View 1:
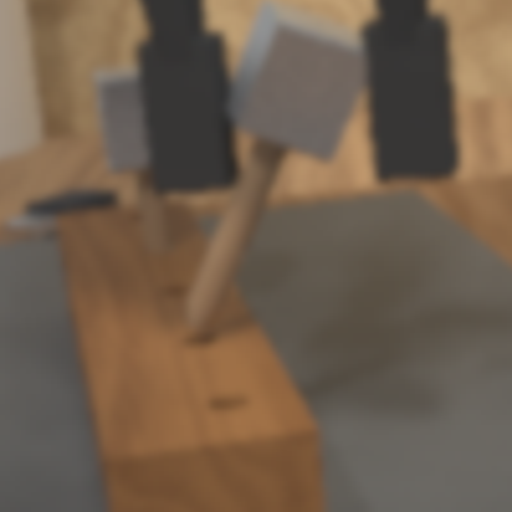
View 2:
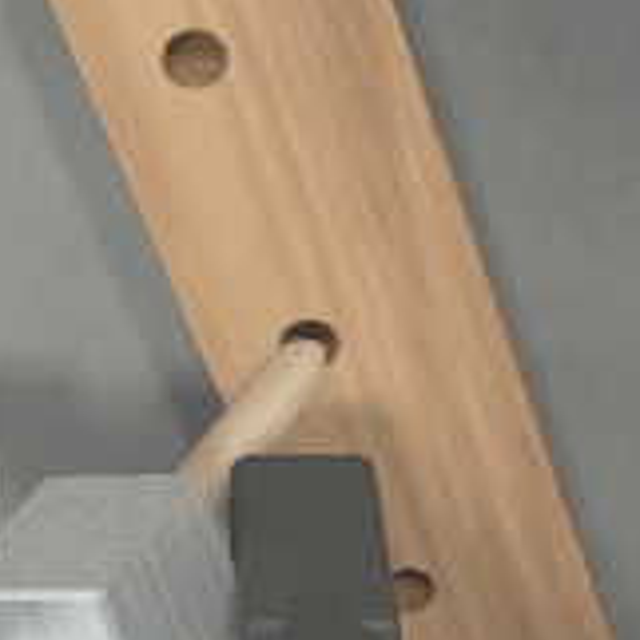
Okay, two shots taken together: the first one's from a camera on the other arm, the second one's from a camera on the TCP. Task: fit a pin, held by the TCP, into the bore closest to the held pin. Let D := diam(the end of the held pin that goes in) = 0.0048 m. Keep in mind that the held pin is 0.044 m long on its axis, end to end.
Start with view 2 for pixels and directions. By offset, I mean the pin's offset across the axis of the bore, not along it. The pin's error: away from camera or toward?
Toward the camera.
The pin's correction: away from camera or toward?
Away from the camera.
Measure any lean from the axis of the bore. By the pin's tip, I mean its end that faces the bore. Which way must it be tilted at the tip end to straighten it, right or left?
left
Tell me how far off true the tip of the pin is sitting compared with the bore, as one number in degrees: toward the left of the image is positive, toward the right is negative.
-28°
